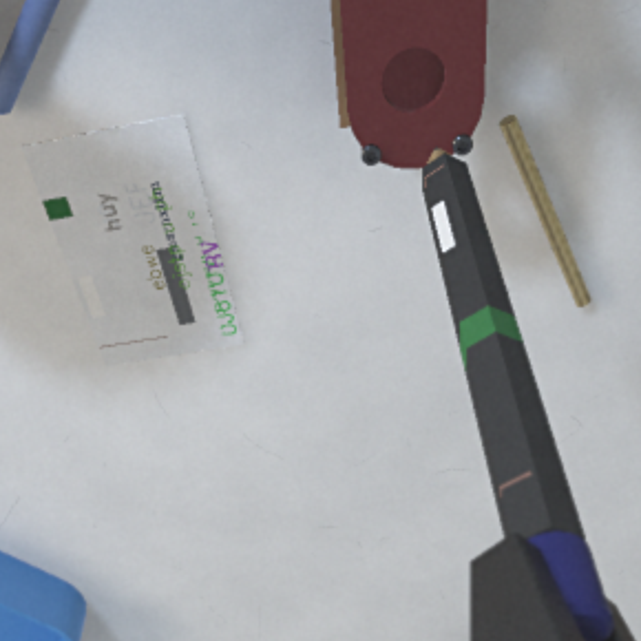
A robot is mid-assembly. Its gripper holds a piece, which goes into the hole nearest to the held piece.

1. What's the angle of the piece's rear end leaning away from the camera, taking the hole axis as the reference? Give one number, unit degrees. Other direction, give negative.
1
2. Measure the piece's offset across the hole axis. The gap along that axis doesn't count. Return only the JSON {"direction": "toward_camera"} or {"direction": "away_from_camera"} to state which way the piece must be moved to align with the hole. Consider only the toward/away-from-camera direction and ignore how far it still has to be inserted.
{"direction": "toward_camera"}
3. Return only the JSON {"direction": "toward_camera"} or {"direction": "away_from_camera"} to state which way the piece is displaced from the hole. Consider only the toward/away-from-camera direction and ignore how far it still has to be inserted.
{"direction": "away_from_camera"}
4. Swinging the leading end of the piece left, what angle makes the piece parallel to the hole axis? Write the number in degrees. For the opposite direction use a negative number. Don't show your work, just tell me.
-1
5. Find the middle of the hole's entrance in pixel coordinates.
(413, 81)
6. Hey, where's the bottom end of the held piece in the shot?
(436, 149)
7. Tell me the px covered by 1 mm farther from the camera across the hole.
4.0
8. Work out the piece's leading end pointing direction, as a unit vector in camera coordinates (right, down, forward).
[0.00, -0.71, 0.70]
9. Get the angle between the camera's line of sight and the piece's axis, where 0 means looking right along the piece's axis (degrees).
25
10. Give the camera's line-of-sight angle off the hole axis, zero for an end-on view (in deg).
20
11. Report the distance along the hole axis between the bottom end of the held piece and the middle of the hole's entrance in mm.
36.6 mm
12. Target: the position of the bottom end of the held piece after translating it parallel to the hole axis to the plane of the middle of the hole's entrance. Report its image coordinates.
(423, 88)
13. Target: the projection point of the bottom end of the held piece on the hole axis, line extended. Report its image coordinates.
(425, 141)
